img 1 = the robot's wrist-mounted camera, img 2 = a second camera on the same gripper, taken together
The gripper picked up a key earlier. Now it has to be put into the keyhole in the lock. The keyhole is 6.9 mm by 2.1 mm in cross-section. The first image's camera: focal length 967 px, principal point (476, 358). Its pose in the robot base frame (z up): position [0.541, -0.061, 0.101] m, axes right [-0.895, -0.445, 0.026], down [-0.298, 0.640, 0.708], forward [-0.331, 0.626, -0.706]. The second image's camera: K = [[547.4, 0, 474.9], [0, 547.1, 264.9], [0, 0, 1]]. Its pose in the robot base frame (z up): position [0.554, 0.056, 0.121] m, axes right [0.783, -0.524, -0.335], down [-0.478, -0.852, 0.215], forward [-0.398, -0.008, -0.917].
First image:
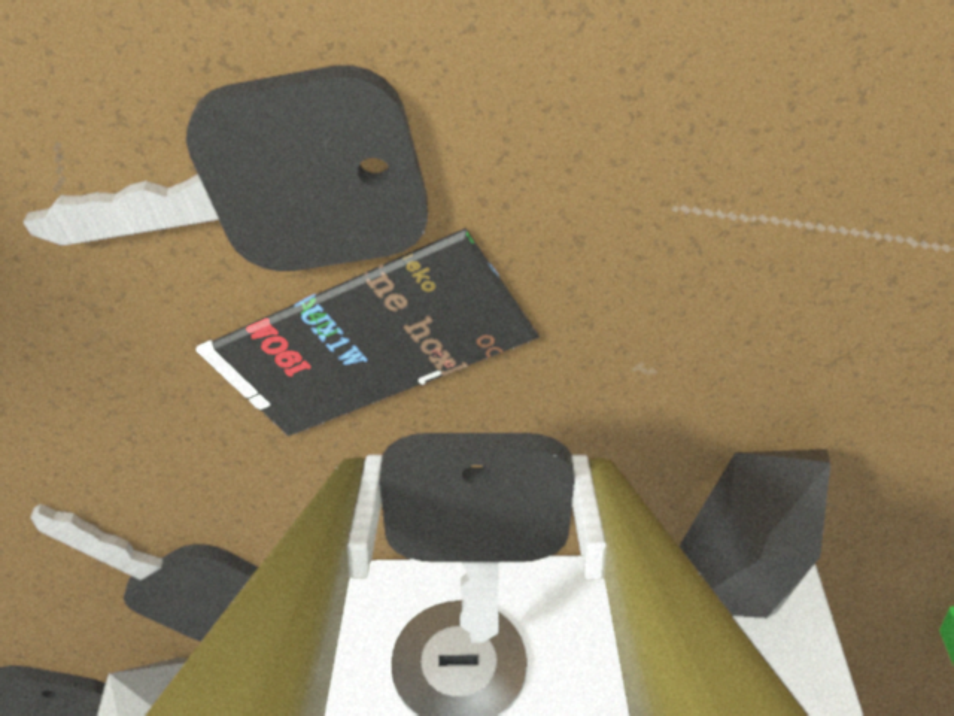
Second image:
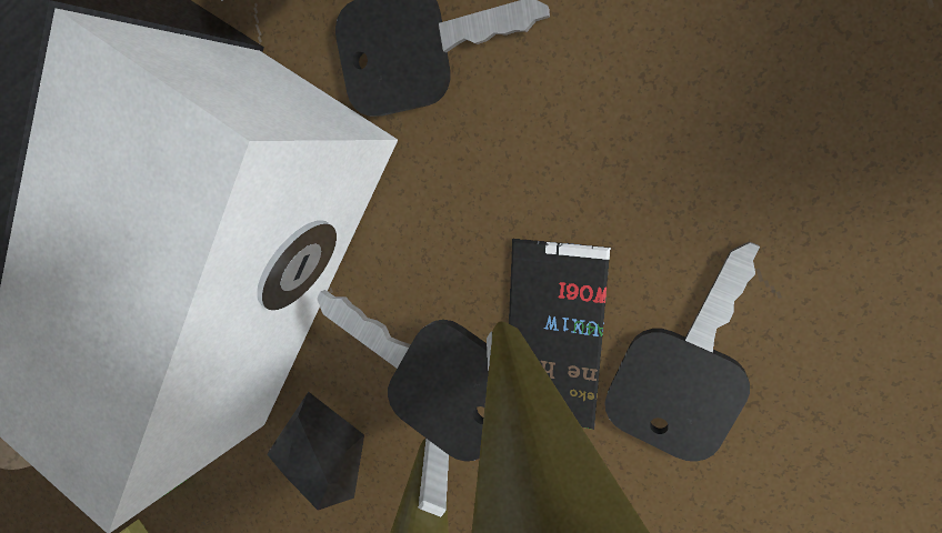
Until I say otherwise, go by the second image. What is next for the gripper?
Move the key 2.3 mm toward the top of the picture and 2.2 mm nearer to the camera. Then slide it straight in.
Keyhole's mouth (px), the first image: (458, 660)
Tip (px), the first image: (477, 636)
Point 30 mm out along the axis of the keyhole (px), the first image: (456, 561)
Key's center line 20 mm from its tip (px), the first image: (477, 569)
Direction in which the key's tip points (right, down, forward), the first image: [0.00, 0.71, 0.71]
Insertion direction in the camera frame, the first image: [0.00, 0.71, 0.71]
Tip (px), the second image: (320, 294)
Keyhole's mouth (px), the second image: (301, 267)
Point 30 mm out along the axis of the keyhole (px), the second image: (408, 344)
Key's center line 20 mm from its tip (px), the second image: (391, 345)
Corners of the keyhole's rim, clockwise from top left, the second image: (304, 255), (309, 254), (299, 278), (293, 280)
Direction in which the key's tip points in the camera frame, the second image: [-0.82, -0.55, 0.17]
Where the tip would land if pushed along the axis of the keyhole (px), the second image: (298, 277)
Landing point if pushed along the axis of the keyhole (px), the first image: (477, 656)
